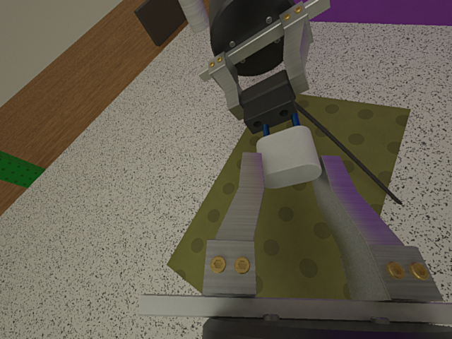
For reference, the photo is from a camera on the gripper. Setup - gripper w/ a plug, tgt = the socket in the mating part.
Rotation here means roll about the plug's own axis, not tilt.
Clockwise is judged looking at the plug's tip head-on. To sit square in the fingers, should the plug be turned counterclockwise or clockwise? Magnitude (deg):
31.3° counterclockwise
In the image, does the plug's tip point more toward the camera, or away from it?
away
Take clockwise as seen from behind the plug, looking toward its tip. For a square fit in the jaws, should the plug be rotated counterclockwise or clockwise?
clockwise
